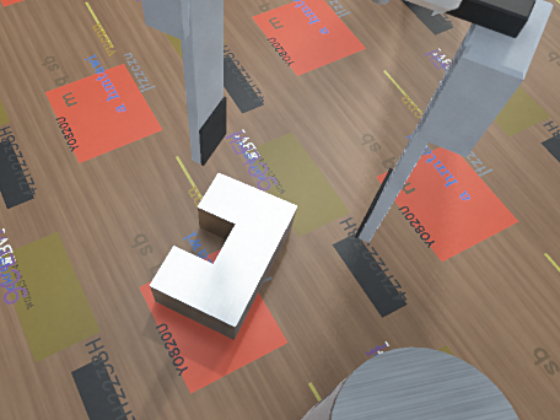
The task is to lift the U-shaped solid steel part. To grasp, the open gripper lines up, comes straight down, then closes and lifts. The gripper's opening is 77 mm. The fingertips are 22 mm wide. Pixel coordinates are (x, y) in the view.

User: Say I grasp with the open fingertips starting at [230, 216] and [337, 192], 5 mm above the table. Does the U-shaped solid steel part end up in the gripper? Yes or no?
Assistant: No
